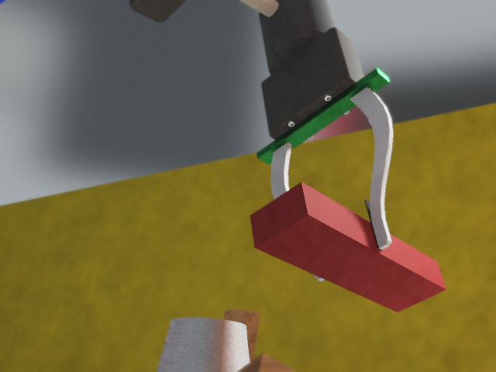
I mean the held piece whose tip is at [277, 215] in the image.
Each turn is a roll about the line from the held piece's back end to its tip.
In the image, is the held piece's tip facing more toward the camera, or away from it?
Toward
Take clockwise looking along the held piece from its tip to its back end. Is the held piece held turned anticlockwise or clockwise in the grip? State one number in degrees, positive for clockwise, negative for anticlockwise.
-1
